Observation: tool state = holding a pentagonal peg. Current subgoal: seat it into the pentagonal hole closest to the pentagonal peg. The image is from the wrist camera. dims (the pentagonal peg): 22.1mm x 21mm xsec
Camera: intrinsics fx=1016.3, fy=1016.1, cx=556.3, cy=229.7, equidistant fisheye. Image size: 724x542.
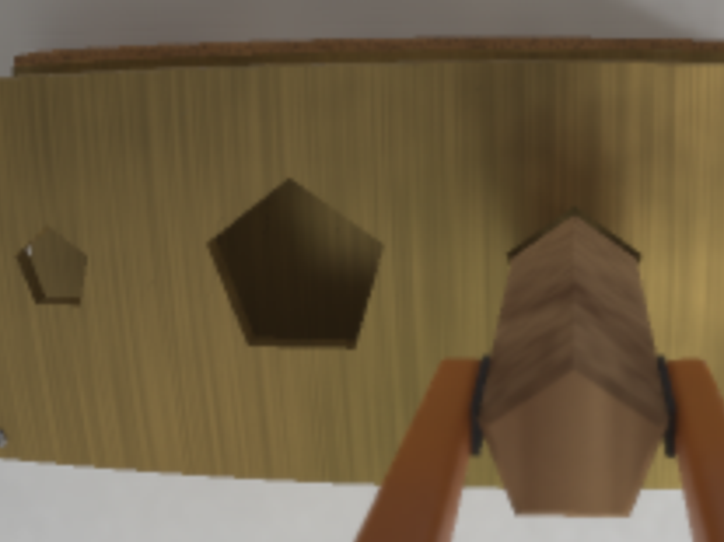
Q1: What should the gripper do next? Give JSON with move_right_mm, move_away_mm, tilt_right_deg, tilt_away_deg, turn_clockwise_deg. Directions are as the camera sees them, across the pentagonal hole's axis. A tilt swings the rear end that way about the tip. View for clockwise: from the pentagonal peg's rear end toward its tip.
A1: {"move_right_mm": 0.0, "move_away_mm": 1.2, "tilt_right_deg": 0, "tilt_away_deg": 0, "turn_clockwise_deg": 0}
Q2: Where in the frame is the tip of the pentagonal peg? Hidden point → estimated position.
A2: (574, 276)
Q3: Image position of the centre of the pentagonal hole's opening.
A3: (574, 275)
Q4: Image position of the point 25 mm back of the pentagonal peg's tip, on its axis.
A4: (573, 322)
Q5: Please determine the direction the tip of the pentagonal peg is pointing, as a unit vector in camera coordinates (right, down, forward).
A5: [0.02, -0.24, 0.97]
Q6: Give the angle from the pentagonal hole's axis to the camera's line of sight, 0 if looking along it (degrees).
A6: 17°
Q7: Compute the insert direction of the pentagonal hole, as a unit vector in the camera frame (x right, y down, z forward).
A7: [0.02, -0.24, 0.97]
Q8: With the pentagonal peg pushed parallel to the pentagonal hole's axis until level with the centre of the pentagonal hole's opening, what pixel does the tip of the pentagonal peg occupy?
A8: (574, 269)
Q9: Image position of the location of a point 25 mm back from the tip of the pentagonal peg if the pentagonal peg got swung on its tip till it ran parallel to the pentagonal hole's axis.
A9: (574, 322)
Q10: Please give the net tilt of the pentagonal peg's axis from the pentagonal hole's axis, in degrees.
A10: 0°
